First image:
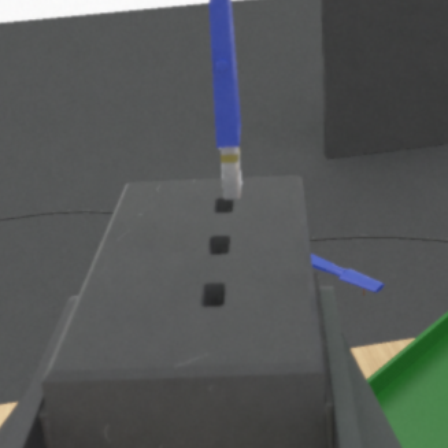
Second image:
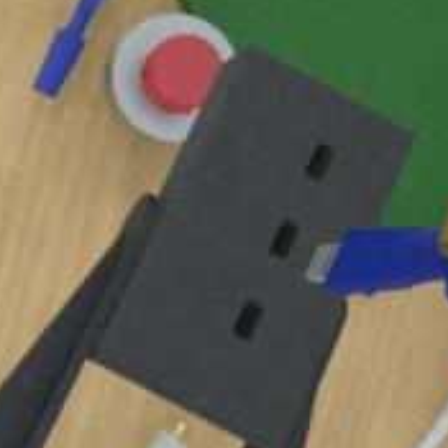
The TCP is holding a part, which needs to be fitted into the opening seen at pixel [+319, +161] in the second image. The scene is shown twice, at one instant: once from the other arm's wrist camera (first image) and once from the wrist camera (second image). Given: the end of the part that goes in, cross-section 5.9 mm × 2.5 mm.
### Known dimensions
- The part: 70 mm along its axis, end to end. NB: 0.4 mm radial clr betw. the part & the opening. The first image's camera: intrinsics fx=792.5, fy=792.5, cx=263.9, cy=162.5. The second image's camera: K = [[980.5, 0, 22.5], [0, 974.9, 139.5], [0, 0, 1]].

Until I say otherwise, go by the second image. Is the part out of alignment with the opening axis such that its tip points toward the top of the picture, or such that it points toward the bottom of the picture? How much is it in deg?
0°
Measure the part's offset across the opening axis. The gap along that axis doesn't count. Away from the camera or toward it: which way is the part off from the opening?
toward
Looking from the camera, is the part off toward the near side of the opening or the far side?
Near side
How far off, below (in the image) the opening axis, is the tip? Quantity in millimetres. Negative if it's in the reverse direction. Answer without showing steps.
17
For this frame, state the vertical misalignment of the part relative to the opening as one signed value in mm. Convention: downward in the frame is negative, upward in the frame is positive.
-17 mm
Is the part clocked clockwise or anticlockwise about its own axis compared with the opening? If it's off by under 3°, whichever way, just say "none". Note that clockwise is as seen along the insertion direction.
none
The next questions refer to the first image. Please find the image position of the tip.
[232, 191]
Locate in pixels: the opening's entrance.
[224, 205]
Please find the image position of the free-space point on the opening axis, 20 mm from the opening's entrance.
[216, 97]
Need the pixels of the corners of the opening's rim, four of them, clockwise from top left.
[215, 198], [234, 197], [232, 212], [213, 213]
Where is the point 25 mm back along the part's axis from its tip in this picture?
[222, 27]
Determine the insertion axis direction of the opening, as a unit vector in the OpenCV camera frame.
[0.05, 0.93, 0.36]
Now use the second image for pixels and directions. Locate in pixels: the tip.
[318, 264]
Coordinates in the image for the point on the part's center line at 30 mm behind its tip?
[416, 257]
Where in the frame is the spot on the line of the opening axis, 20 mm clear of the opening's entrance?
[375, 144]
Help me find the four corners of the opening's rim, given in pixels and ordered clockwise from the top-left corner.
[319, 140], [335, 149], [320, 182], [304, 173]
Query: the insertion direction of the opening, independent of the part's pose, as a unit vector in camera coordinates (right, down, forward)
[-0.14, 0.16, 0.98]
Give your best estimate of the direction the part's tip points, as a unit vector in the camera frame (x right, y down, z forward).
[-0.14, 0.16, 0.98]
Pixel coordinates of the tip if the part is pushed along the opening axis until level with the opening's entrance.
[291, 266]
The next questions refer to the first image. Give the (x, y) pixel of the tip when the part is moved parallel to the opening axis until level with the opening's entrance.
[236, 255]
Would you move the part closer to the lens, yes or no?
No
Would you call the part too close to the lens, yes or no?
Yes
